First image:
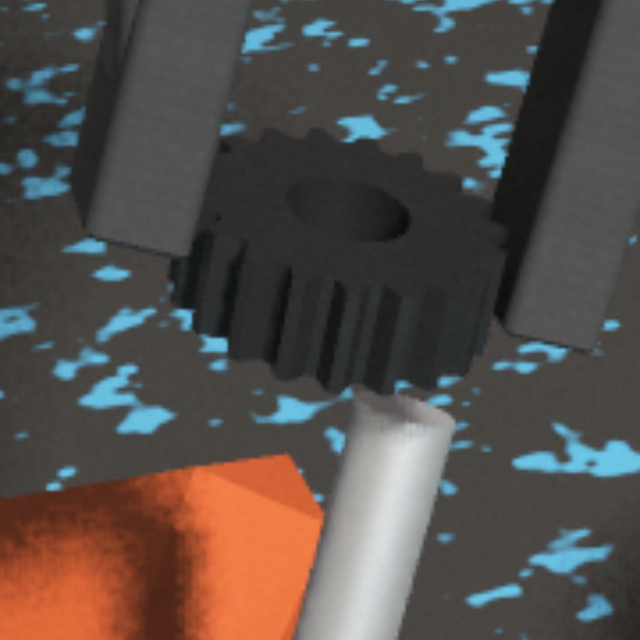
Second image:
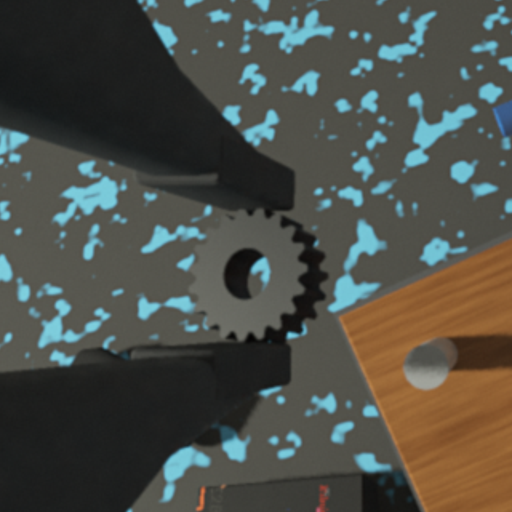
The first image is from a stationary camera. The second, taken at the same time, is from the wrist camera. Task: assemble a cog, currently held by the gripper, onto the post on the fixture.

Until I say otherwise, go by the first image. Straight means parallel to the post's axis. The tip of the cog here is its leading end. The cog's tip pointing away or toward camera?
away
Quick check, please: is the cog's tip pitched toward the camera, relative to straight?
No
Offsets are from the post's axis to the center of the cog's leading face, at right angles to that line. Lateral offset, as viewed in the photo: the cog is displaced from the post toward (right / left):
Left
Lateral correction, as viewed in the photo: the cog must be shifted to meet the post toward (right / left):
Right
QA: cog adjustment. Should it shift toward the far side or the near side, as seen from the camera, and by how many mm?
Far side, 30.9 mm
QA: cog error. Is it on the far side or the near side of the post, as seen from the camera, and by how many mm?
Near side, 30.9 mm
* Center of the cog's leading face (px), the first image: (328, 307)
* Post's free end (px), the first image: (406, 408)
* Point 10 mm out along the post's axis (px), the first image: (436, 296)
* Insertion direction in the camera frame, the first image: [-0.30, 0.90, 0.32]
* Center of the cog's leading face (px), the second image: (269, 281)
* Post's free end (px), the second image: (426, 366)
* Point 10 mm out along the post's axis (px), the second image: (422, 370)
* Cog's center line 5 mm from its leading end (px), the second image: (255, 276)
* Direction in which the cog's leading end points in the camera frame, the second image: [0.37, 0.10, 0.92]
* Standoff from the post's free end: 13.1 mm
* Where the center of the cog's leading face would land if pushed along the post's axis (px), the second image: (285, 283)
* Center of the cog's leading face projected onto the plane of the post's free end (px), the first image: (286, 473)
